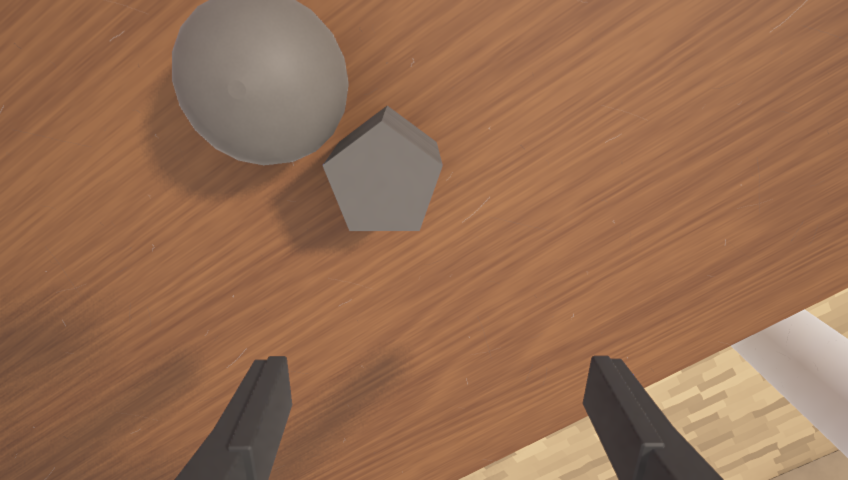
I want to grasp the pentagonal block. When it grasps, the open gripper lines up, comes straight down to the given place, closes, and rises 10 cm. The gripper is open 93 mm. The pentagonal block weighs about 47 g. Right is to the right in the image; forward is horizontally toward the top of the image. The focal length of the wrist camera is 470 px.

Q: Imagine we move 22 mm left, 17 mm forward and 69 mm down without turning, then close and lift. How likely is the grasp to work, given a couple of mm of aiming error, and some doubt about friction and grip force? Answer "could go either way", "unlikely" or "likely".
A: unlikely
